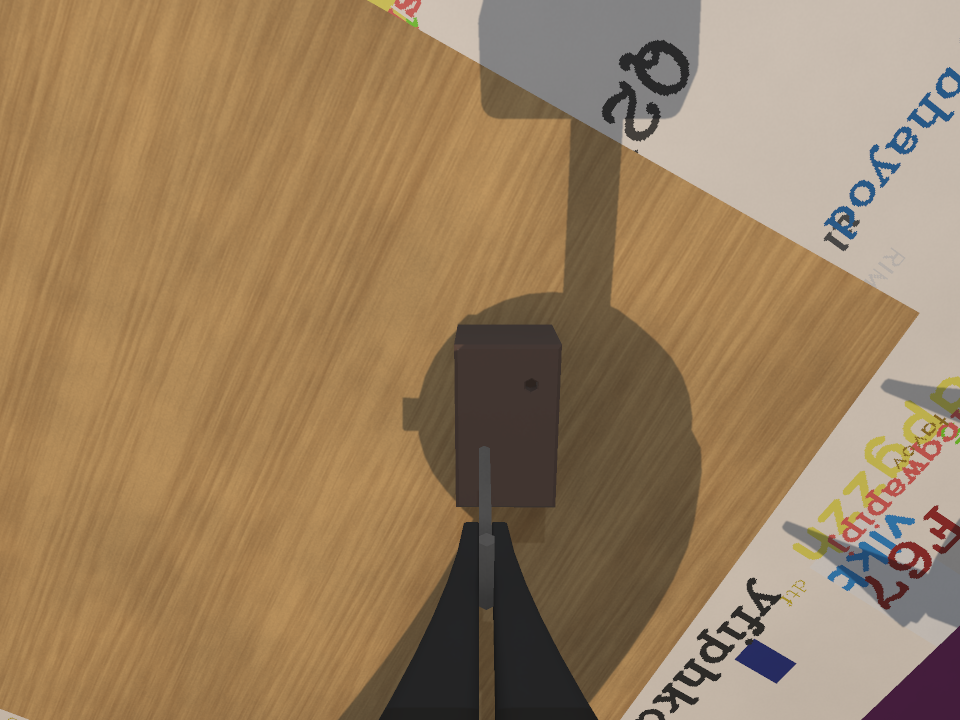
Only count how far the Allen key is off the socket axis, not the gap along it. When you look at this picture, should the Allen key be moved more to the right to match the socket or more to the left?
right
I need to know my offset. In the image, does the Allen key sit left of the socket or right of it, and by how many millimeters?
Left of it, 14.9 mm
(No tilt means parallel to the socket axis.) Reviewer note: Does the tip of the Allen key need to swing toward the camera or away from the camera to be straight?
The tip needs to swing 14° away from the camera.
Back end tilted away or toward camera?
away
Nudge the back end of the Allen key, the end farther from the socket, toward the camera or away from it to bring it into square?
Toward the camera
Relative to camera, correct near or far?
Near
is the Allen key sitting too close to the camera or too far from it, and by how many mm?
too far from the camera, 9.0 mm
